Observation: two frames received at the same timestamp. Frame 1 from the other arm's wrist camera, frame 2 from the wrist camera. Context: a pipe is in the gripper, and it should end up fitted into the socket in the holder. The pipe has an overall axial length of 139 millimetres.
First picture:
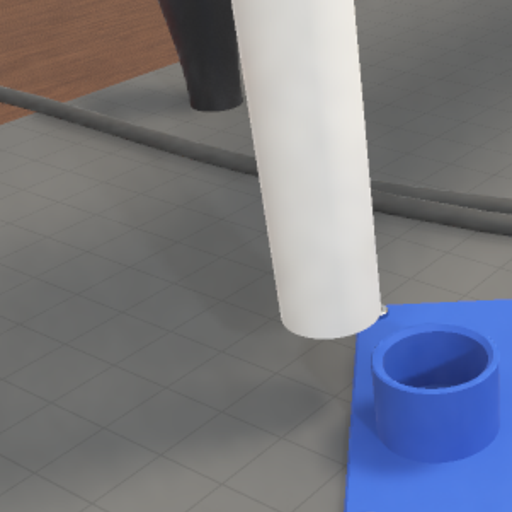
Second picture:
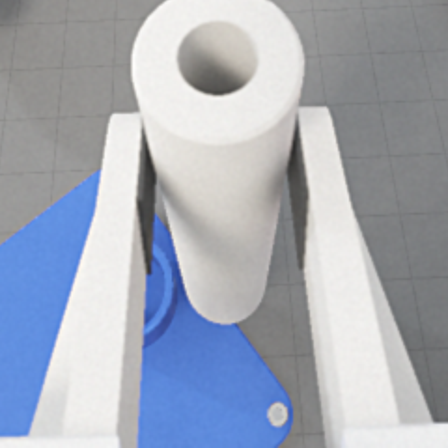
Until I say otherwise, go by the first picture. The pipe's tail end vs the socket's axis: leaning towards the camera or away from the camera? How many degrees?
towards, 0.2 degrees
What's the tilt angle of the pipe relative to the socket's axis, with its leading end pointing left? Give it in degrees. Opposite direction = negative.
-0.1
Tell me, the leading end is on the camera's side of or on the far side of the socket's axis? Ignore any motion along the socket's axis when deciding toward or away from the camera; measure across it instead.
far side
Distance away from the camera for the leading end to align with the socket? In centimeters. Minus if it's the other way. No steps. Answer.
-1.82
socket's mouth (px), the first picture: (435, 354)
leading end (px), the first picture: (331, 312)
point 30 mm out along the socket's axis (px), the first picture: (428, 229)
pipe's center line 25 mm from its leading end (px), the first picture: (319, 211)
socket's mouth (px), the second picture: (124, 285)
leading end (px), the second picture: (225, 278)
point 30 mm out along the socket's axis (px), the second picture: (110, 262)
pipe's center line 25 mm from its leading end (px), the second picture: (224, 257)
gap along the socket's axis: 0.21 cm
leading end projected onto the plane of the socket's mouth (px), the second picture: (225, 279)
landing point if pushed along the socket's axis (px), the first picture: (332, 319)
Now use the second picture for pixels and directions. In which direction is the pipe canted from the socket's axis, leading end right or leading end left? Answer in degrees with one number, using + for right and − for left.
0.0
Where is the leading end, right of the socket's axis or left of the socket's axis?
right
